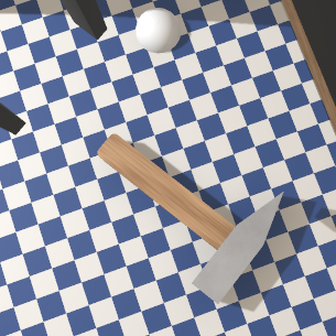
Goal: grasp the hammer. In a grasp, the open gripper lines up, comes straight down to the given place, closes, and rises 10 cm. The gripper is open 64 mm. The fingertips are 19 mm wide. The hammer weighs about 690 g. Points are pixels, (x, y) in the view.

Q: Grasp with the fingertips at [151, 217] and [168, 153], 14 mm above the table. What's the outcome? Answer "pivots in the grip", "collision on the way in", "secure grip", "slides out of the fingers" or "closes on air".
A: pivots in the grip
